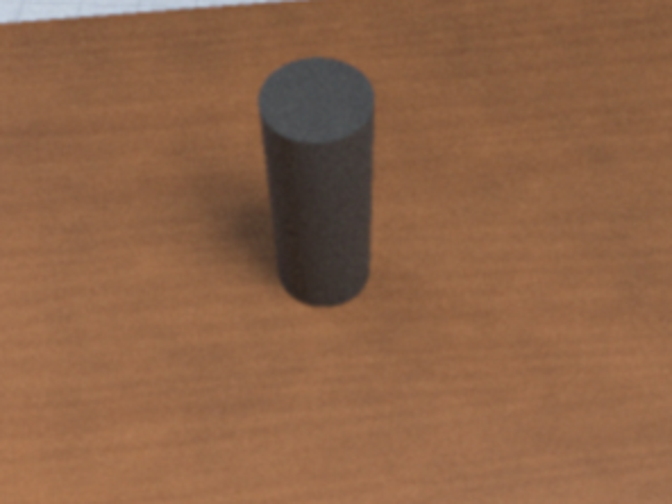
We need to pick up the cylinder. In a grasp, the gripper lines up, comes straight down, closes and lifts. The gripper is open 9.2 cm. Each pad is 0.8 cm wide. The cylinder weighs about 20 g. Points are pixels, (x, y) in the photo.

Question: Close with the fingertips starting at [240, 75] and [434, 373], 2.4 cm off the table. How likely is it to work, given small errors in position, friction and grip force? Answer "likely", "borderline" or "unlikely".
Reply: likely
